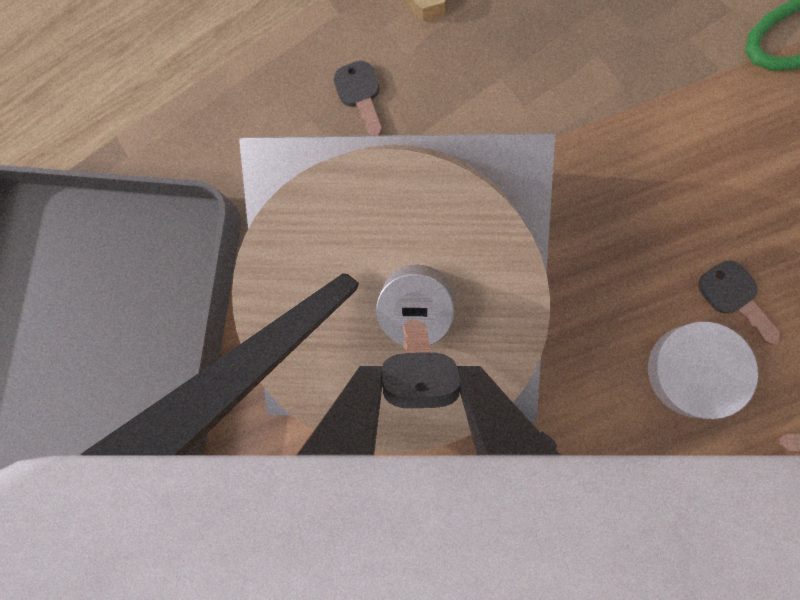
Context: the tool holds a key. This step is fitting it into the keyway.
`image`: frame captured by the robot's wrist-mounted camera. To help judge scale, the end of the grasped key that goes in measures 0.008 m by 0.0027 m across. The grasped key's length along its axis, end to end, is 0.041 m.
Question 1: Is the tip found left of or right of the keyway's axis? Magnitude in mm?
0 mm
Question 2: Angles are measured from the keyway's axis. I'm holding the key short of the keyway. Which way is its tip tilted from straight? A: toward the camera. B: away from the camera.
A
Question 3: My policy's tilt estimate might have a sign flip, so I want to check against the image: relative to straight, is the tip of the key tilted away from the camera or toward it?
The tip is tilted toward the camera.
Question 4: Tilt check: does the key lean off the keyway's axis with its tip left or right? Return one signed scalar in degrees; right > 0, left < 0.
-10
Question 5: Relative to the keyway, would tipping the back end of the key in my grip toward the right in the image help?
No
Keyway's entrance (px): (414, 312)
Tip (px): (412, 323)
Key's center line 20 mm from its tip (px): (417, 358)
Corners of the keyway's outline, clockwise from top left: (402, 307), (427, 307), (427, 316), (402, 316)
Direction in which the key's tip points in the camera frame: [-0.06, -0.47, 0.88]
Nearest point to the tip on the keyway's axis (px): (412, 323)
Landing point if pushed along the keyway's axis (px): (414, 312)
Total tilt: 13°
